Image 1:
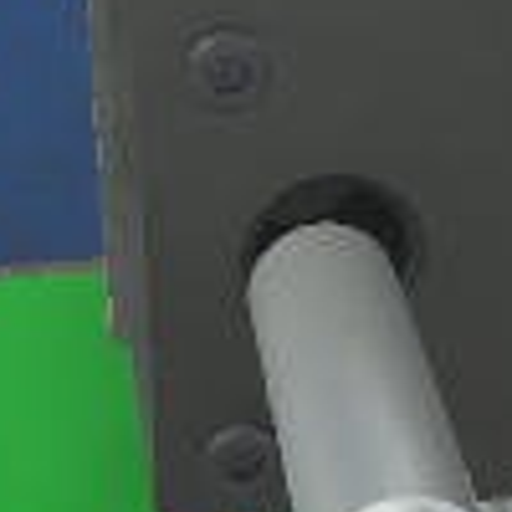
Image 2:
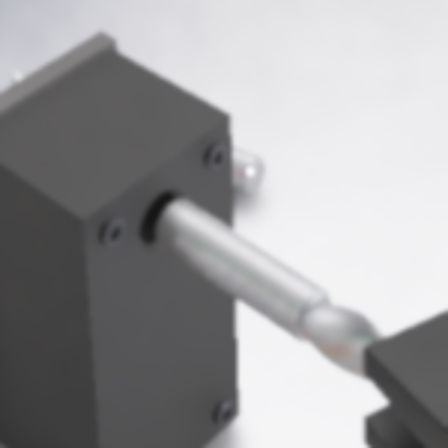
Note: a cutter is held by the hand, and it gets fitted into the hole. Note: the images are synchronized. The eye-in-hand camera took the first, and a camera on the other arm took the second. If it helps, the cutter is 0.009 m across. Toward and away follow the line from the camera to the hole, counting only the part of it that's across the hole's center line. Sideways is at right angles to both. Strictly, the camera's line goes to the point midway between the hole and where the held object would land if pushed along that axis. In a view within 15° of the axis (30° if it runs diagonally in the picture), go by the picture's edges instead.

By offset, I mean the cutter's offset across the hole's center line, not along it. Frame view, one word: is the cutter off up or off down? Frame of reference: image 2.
up
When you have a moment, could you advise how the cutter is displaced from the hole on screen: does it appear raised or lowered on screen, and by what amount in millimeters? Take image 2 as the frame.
Raised, 0.6 mm
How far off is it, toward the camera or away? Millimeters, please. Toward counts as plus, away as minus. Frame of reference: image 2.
+1.1 mm
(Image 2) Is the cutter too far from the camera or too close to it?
Too close to the camera, by 1.1 mm.
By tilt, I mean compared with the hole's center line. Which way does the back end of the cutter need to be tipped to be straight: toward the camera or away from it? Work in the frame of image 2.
The back end needs to be tipped away from the camera.
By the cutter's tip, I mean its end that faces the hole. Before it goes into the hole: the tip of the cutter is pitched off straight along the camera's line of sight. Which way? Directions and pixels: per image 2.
Away from the lens
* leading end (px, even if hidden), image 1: (320, 284)
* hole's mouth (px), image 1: (334, 263)
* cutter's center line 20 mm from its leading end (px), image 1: (369, 453)
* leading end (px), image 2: (171, 222)
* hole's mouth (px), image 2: (162, 220)
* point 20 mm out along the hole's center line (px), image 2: (250, 277)
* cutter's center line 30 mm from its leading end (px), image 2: (305, 310)
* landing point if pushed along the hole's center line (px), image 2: (161, 215)
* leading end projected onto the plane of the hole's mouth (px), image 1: (314, 268)
